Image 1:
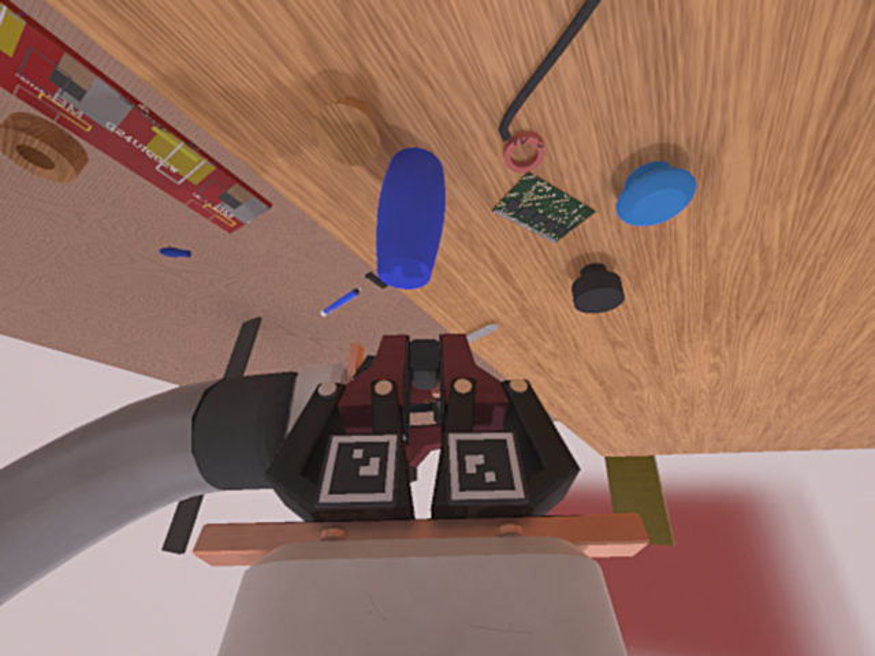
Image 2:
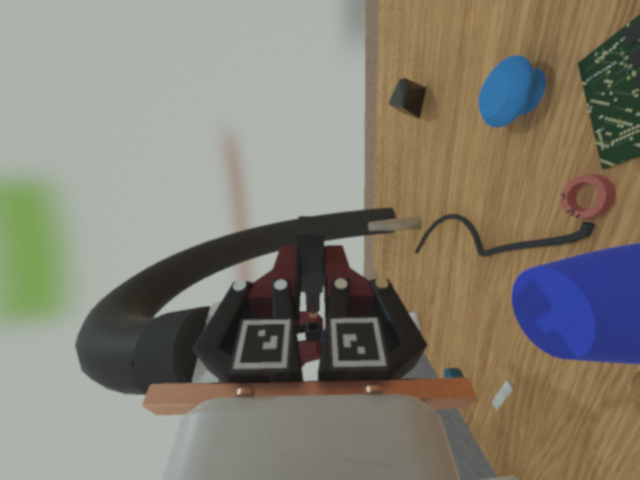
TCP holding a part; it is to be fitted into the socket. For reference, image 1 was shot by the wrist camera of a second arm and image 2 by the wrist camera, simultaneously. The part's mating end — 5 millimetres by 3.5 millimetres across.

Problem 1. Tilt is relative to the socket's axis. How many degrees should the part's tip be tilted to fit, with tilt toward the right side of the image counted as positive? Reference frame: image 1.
6°
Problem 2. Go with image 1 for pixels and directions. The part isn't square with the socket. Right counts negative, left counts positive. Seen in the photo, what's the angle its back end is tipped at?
-6°
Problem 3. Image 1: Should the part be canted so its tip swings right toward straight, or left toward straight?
Right
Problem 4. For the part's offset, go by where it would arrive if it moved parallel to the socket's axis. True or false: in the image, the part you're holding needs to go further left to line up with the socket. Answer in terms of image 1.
True
